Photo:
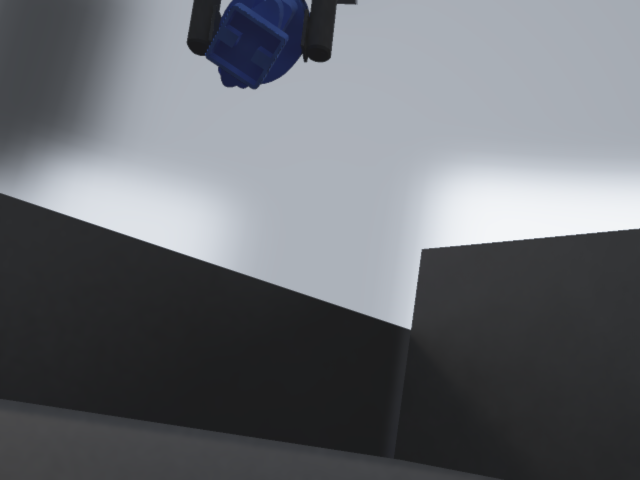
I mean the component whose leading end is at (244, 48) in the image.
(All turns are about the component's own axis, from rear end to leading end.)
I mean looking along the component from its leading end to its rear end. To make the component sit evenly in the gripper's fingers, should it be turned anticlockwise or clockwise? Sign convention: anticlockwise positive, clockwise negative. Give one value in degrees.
31.2
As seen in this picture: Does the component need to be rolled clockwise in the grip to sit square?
No
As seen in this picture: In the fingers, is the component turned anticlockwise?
No
